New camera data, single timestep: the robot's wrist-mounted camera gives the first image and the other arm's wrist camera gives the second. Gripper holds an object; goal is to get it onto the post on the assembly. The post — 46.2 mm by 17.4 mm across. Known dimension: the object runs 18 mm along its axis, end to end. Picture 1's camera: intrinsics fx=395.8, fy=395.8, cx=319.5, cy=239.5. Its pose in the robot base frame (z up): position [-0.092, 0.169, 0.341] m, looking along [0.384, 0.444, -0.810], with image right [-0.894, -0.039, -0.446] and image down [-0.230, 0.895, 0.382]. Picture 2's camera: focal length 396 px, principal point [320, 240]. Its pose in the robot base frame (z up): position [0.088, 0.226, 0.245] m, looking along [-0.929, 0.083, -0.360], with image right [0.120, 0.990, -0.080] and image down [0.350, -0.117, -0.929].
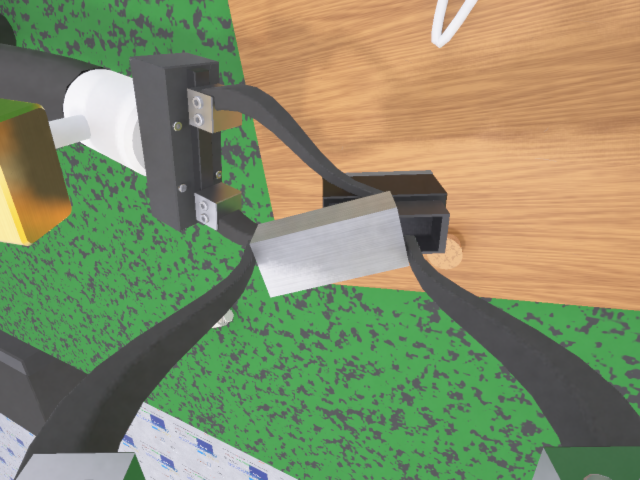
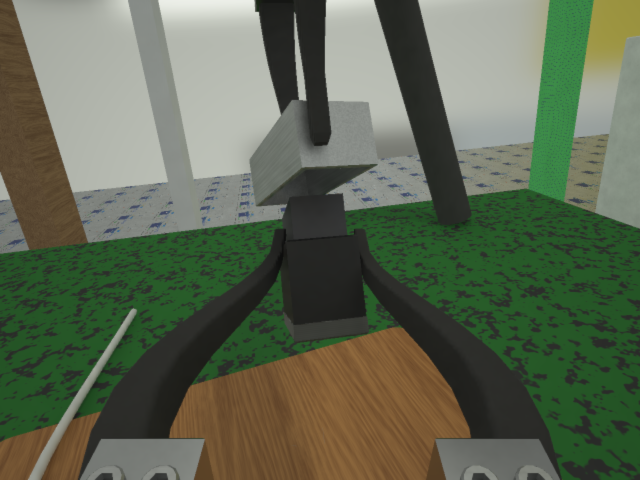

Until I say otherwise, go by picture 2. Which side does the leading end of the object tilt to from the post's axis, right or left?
right
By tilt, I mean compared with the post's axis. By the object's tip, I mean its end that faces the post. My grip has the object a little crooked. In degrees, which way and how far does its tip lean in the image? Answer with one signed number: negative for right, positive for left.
-3°
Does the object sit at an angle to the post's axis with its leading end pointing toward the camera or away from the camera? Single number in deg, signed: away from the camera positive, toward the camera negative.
1
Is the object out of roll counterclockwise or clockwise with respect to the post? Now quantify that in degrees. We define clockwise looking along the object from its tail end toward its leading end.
counterclockwise, 14°
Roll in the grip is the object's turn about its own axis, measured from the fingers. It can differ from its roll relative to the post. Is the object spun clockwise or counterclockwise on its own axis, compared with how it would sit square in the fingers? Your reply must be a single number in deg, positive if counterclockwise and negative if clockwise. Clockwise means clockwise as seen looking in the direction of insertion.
14
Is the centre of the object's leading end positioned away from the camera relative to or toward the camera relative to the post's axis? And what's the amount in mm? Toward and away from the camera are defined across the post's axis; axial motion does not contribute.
toward, 23.0 mm
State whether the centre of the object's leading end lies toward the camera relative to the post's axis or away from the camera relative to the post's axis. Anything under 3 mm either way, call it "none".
toward
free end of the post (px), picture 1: [388, 235]
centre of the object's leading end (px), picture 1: [330, 234]
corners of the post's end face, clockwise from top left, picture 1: [329, 217], [450, 213], [445, 253], [330, 256]
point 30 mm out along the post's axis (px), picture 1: [401, 277]
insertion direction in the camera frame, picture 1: [0.01, -0.46, 0.89]
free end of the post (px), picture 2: [308, 207]
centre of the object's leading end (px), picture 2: [308, 189]
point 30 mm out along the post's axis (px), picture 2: [300, 131]
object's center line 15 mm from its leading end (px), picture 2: [301, 143]
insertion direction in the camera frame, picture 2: [0.10, 0.99, -0.08]
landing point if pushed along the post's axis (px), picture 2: [308, 195]
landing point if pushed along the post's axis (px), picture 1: [330, 231]
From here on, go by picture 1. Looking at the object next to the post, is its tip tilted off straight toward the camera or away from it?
Its tip is tilted off away from the camera.
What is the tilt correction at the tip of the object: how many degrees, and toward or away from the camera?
3° toward the camera
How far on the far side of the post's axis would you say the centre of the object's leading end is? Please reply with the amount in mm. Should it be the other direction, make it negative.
-6.1
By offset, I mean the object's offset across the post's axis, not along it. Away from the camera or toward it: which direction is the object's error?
Toward the camera.
